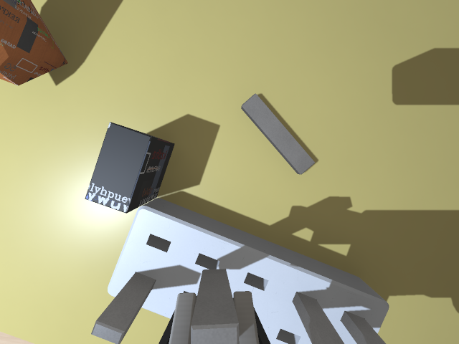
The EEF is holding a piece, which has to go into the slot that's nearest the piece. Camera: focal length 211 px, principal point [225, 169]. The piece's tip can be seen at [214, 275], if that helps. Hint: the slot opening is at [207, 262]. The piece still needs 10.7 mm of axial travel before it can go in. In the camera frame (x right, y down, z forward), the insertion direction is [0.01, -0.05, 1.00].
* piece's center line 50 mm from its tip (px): [214, 310]
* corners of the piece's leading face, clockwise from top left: [203, 270], [224, 269], [224, 279], [203, 280]
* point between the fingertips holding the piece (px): [215, 300]
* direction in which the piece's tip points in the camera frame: [-0.06, 0.22, 0.97]
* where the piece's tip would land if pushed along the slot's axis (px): [215, 266]

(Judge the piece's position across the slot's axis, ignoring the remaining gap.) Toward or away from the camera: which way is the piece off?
Away from the camera

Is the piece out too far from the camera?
Yes

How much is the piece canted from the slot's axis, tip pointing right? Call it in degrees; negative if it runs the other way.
-1

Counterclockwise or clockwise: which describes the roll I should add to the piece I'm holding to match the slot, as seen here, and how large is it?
Clockwise, 23°.

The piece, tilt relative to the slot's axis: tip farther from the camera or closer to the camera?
farther
